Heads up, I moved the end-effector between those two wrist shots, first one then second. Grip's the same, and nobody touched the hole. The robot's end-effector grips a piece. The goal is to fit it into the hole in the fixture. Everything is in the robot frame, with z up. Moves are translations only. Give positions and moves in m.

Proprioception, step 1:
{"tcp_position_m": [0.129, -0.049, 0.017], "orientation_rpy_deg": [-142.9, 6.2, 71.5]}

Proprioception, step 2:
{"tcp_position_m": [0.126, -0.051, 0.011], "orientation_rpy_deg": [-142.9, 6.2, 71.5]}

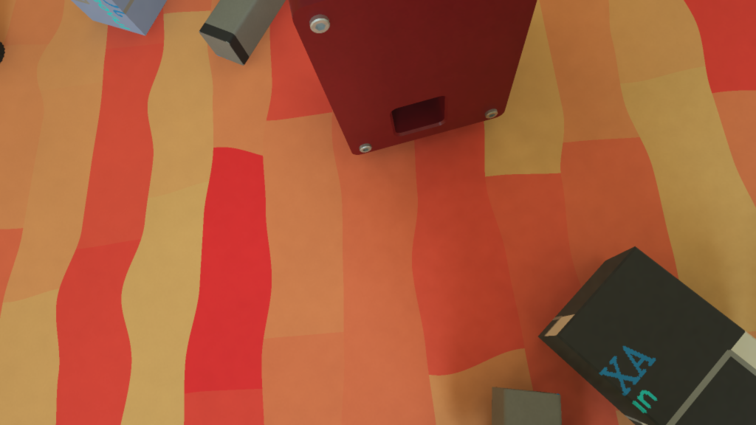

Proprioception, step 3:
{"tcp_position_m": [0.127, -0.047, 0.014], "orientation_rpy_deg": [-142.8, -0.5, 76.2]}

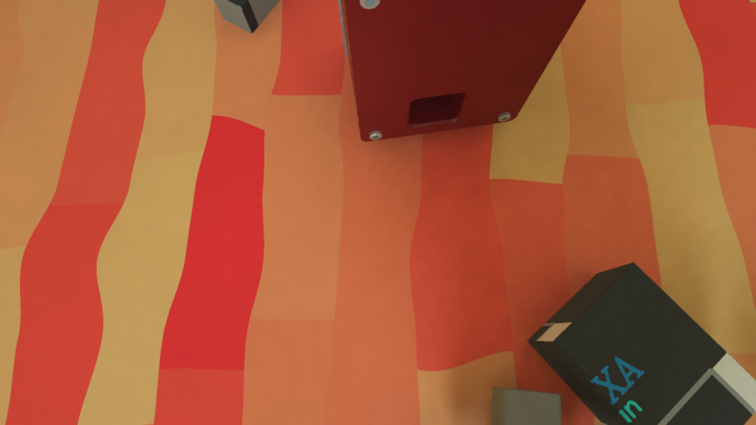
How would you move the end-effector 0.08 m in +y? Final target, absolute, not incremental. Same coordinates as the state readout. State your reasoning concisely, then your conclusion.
Now at [0.127, -0.047, 0.014]
Move by [0.000, 0.080, 0.000]
x: 0.127 + 0.000 = 0.127
y: -0.047 + 0.080 = 0.033
z: 0.014 + 0.000 = 0.014
=> [0.127, 0.033, 0.014]
